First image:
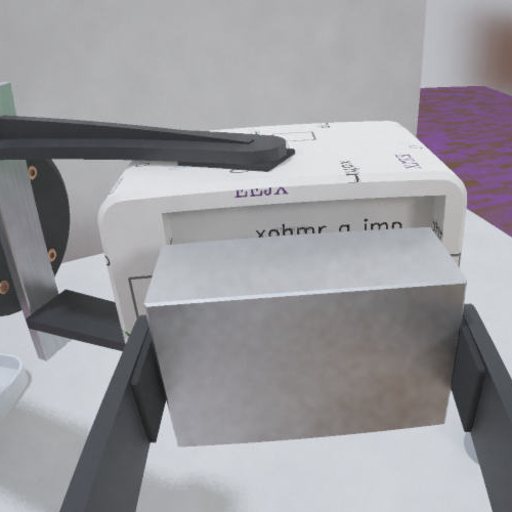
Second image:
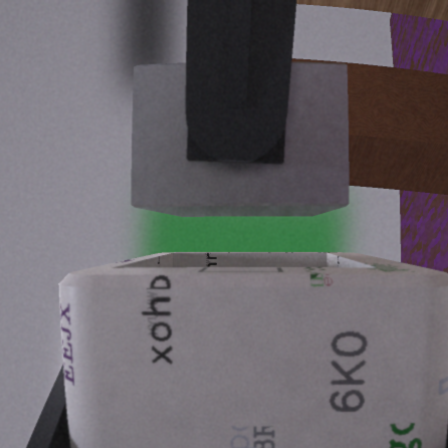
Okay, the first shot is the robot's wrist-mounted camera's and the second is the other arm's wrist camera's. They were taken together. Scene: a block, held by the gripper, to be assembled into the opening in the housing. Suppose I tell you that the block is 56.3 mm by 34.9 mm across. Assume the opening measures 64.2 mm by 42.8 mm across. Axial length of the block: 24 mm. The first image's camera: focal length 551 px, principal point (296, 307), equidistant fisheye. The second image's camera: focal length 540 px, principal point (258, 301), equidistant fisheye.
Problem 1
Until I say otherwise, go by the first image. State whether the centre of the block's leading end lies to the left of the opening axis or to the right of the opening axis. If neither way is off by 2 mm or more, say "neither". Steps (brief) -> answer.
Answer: Leading end at (300, 305), opening at (309, 286)
Gap along the axis ≈ 9.7 mm
Pushed straight in, it lands at (297, 284)
Its miss has a component of 11.2 px to the left
Scale that way ≈ 4.22 px/mm
Offset = 11.2 / 4.22 = 2.7 mm
Answer: Left
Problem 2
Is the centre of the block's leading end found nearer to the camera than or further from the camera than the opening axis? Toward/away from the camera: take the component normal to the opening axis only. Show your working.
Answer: The first image: leading end at (300, 305), opening at (309, 286)
The second image: leading end at (243, 212), opening at (247, 257)
Let g be the gap along the axis, d the offset away from the first image's camera, and s the offset to the right in the first image
s ≈ -2.6 mm
In the first image it looks 4.0 mm out along the axis: 0.5 g + 0.87 d + 0.02 s = 4.0
In the second image it looks 9.6 mm out along the axis: 1.0 g + 0.05 s = 9.6
Solving: g = 9.7 mm, d = -0.9 mm
Answer: Nearer
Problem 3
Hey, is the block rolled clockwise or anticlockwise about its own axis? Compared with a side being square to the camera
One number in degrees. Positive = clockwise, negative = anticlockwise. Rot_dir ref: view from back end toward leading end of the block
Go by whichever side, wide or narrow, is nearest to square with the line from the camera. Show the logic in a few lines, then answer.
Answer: Across its leading end, its midline runs from (176, 315) to (422, 296)
Square to the camera, that would run from (179, 325) to (422, 286)
So it's rolled about 6° clockwise
Answer: 6
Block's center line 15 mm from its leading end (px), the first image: (307, 345)
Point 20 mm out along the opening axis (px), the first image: (318, 333)
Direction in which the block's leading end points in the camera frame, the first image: [-0.08, -0.52, 0.85]
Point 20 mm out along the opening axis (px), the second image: (247, 165)
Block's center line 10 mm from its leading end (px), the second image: (243, 165)
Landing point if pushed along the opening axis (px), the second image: (244, 258)
